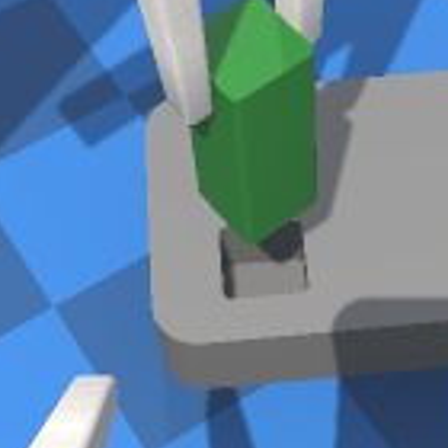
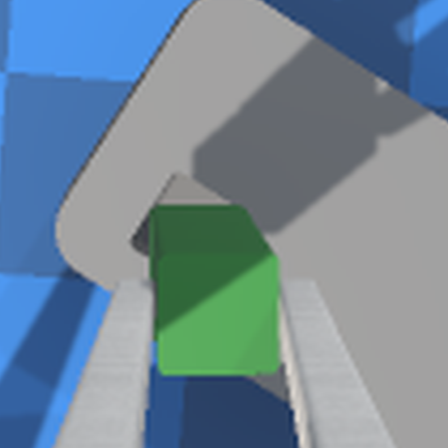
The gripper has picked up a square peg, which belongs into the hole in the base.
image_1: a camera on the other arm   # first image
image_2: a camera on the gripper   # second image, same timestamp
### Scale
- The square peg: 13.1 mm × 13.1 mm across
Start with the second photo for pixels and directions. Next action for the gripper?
Roll the square peg 33° clockwise, as seen from its back end. Then push it straight in.
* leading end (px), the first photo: [257, 194]
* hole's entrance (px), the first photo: [263, 259]
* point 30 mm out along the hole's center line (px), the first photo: [253, 149]
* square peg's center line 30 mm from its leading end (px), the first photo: [246, 66]
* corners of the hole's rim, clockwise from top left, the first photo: [218, 227], [301, 219], [309, 292], [223, 299]
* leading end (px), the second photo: [198, 254]
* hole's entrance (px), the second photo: [189, 230]
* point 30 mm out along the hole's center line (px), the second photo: [203, 271]
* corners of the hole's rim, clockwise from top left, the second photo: [176, 168], [252, 216], [203, 292], [127, 244]
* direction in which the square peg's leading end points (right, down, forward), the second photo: [-0.06, -0.06, 1.00]
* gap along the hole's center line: 18.4 mm
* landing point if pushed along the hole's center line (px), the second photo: [190, 230]
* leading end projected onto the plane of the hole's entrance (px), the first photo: [263, 258]
